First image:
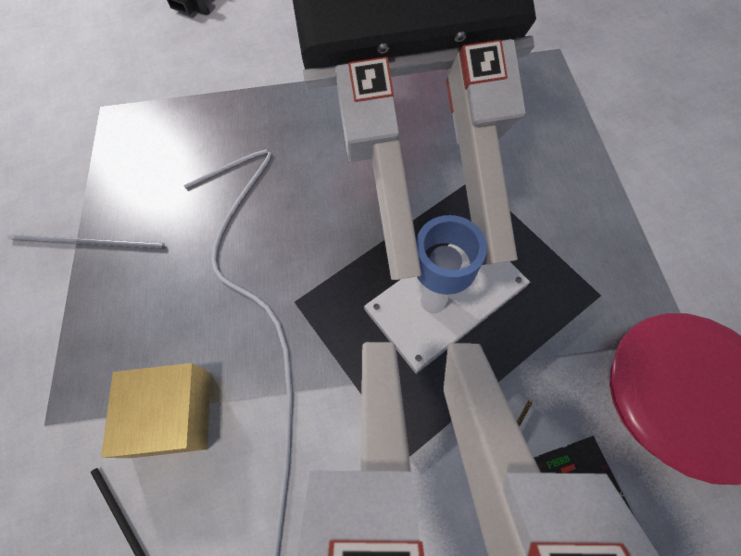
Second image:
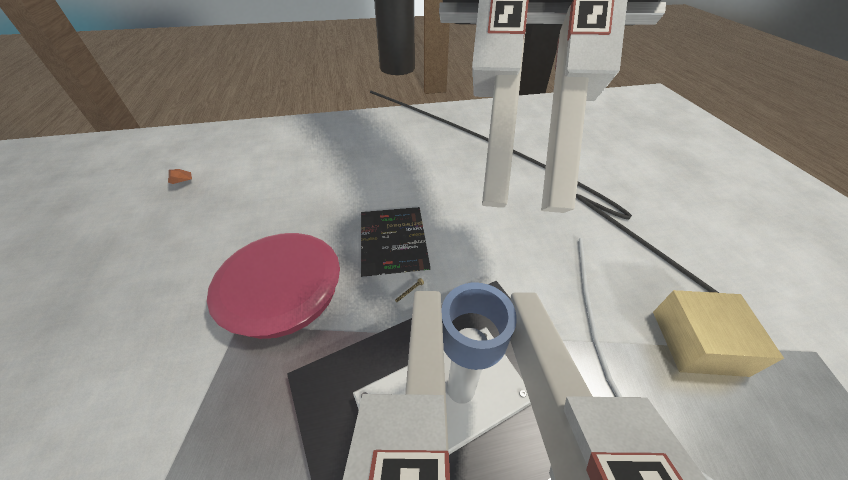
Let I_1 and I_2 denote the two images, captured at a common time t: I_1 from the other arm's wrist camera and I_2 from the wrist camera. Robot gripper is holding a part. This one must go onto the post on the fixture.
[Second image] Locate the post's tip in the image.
[471, 343]
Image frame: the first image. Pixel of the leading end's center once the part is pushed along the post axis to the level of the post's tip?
[444, 266]
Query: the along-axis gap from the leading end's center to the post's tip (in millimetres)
1.1 mm
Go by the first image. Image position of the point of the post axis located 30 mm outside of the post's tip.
[455, 229]
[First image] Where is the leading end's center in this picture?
[445, 265]
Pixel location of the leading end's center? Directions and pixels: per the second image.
[473, 336]
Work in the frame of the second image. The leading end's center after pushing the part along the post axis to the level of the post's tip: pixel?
[473, 337]
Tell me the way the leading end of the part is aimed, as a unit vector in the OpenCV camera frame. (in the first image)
[0.04, 0.40, 0.91]
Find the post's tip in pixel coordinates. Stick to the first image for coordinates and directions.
[445, 260]
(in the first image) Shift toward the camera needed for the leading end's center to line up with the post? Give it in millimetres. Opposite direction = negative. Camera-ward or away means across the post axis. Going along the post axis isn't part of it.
-3.3
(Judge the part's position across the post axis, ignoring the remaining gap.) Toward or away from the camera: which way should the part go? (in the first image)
Away from the camera
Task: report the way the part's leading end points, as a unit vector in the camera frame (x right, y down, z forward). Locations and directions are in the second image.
[-0.01, 0.68, 0.73]
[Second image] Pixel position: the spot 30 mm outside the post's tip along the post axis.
[478, 309]
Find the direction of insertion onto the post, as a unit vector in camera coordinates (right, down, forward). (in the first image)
[0.04, 0.40, 0.91]
